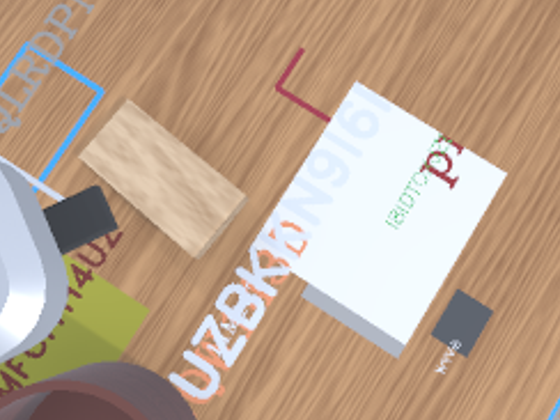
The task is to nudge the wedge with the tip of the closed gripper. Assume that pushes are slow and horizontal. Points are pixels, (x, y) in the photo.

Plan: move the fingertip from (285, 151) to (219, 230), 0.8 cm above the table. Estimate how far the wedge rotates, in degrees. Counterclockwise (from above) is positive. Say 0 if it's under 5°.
-35
